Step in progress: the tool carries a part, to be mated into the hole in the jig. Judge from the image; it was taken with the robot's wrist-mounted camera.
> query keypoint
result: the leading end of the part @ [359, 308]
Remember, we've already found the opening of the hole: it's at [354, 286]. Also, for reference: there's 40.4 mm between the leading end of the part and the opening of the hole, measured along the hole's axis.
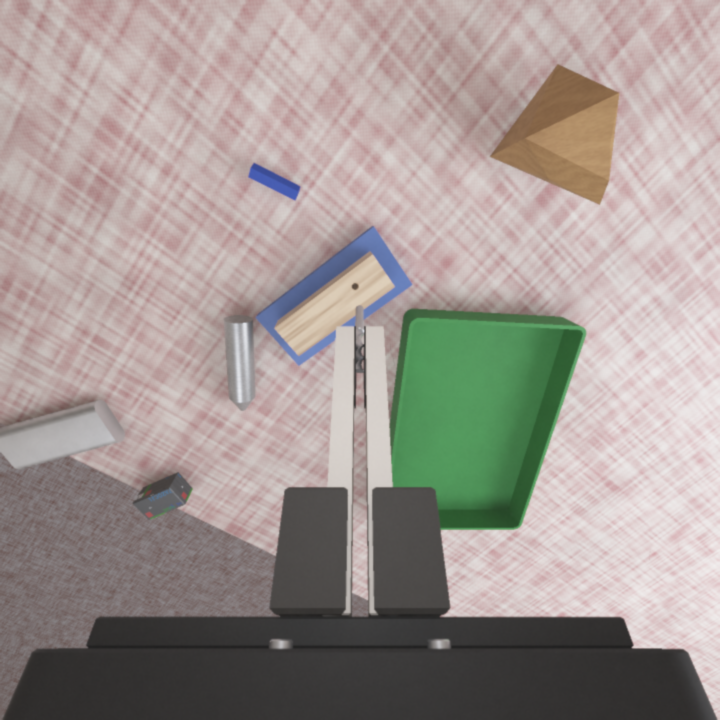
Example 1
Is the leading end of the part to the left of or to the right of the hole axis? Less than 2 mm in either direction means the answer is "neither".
neither
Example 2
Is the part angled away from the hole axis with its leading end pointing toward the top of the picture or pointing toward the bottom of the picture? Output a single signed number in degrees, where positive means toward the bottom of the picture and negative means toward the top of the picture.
-8
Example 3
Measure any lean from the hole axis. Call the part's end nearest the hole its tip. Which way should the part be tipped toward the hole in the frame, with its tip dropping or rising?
dropping
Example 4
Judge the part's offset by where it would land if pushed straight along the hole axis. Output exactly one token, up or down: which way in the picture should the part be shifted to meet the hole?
up
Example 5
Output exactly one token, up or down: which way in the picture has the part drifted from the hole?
down
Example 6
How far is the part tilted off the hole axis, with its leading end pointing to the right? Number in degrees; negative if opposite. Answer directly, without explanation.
4
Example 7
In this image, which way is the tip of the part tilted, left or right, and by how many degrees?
Right, 4 degrees
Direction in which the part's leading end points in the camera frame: [0.00, -0.52, 0.85]
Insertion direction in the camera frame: [-0.07, -0.40, 0.91]
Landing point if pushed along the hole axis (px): [354, 290]
